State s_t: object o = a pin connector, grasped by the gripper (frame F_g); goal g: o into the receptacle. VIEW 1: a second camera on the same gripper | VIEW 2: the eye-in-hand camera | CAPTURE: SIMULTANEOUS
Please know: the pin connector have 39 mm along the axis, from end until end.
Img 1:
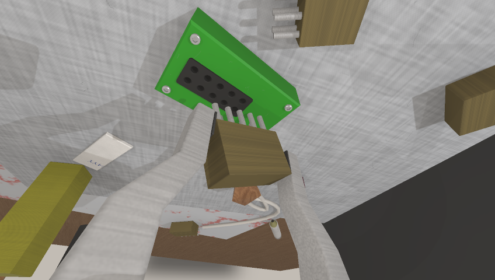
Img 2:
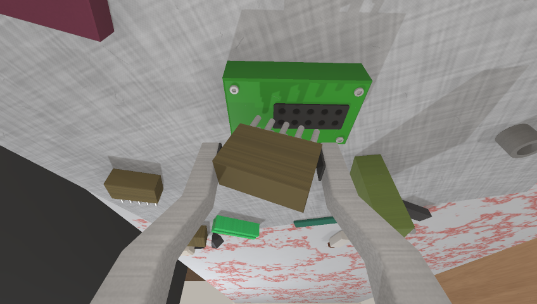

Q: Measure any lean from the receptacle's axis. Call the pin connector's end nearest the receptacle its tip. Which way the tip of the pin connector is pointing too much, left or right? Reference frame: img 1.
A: It points too much to the left.
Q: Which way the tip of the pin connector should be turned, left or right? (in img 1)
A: It should be turned to the right.
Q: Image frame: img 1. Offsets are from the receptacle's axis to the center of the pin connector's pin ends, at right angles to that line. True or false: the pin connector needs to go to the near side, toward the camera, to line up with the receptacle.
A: True
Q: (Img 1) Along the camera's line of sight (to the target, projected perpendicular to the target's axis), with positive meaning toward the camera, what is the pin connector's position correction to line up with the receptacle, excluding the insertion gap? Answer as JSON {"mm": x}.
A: {"mm": 6.7}
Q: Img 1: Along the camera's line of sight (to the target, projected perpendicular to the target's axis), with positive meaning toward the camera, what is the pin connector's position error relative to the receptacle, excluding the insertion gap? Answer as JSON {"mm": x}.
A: {"mm": -6.7}
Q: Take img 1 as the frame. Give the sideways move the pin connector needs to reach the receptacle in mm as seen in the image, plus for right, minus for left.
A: -12.3 mm
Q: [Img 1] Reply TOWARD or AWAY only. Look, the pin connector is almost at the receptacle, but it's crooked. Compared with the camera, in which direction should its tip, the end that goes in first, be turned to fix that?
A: AWAY
